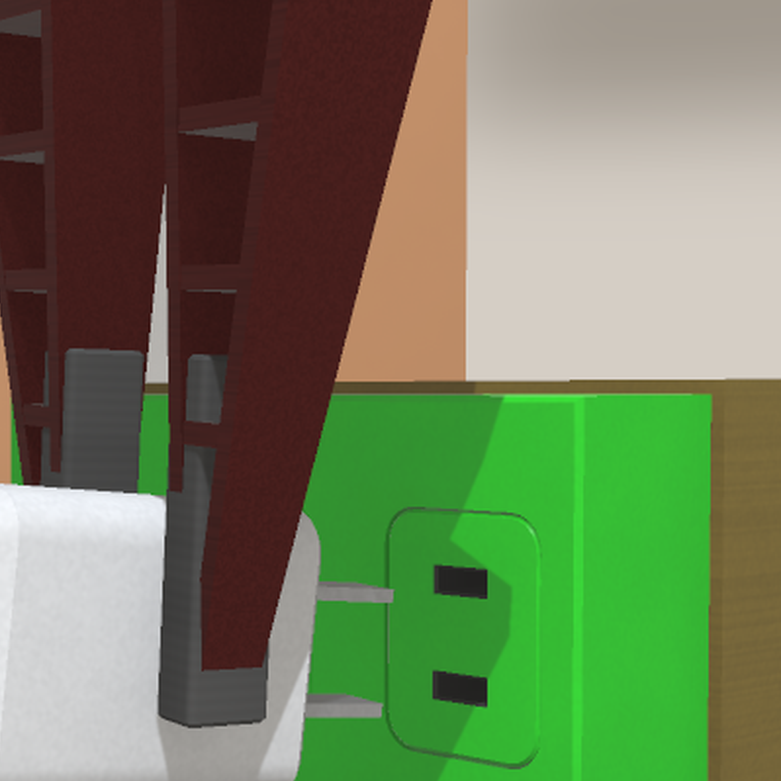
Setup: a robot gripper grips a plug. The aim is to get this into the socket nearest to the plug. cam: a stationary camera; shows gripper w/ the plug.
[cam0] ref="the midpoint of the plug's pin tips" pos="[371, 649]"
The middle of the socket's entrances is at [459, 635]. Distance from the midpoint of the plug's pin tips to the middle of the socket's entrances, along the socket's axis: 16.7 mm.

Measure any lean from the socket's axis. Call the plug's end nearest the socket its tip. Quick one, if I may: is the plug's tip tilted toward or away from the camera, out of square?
Toward
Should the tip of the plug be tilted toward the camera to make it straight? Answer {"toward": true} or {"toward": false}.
{"toward": false}
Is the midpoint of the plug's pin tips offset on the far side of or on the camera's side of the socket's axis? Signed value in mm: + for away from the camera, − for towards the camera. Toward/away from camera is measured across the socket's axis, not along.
-1.4
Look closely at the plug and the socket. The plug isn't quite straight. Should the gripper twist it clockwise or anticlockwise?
anticlockwise
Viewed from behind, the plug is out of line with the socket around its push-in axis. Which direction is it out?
Clockwise
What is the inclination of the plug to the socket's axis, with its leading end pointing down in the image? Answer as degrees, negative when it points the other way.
6.4
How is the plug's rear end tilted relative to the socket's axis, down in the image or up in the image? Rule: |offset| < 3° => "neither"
up
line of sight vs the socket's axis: 41.1°
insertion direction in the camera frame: [0.77, -0.03, 0.63]
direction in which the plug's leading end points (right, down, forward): [0.83, 0.06, 0.56]
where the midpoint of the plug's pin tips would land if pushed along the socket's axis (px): [469, 636]
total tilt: 7.6°
